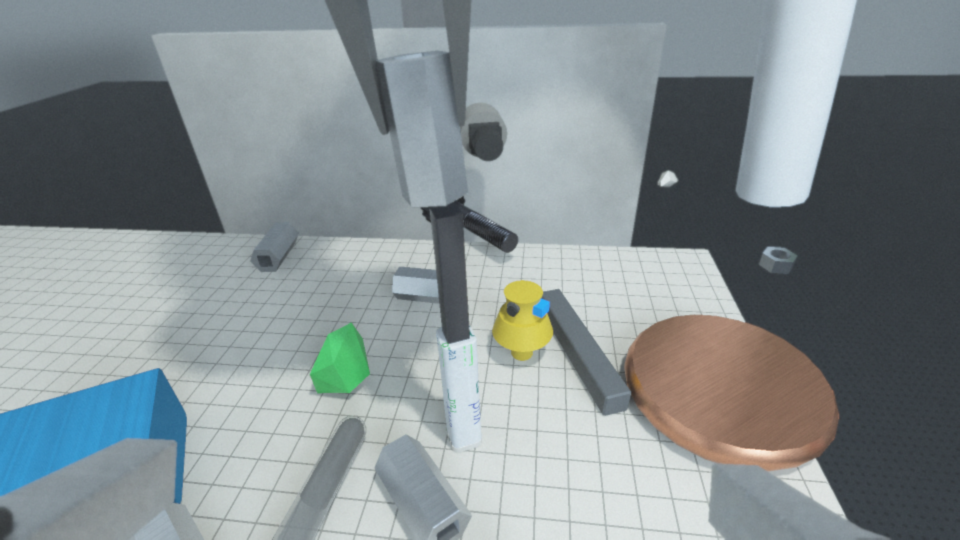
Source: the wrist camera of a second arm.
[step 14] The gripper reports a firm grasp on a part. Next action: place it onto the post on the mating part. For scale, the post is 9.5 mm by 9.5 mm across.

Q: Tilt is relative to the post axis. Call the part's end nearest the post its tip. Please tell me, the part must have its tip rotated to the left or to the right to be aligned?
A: To the left.

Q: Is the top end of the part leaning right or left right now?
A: Left

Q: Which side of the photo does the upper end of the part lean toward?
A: The left.

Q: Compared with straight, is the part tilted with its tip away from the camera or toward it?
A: It's tilted with its tip toward the camera.

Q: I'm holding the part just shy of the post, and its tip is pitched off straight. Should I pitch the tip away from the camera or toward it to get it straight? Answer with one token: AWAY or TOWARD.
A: AWAY

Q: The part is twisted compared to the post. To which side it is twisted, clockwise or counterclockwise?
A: Counterclockwise

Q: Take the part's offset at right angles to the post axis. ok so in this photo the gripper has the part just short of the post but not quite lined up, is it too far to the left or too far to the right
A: too far to the left
